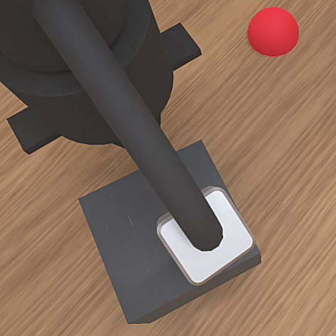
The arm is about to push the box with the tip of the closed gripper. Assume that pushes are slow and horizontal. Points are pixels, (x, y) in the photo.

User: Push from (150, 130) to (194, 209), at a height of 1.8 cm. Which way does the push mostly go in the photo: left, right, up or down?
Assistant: down

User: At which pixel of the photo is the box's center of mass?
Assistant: (175, 232)

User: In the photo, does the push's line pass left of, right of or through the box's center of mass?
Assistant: Right of it

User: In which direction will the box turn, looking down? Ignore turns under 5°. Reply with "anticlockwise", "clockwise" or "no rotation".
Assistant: clockwise
